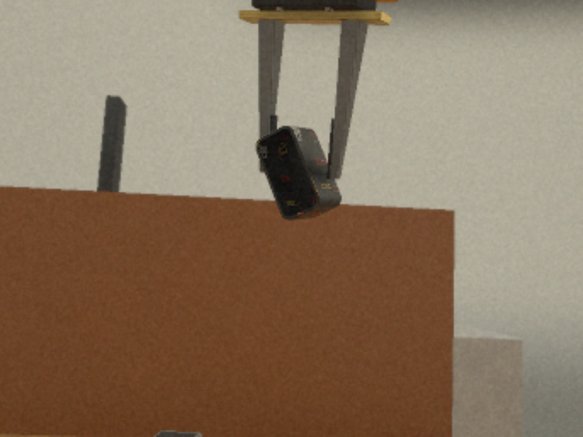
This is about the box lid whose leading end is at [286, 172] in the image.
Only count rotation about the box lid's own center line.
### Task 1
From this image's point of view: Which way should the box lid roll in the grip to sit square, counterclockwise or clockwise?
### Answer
Clockwise
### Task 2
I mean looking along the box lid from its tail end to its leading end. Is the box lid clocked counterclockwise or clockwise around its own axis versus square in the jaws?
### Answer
Clockwise
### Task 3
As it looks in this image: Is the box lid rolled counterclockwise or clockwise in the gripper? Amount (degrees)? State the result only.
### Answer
29° counterclockwise
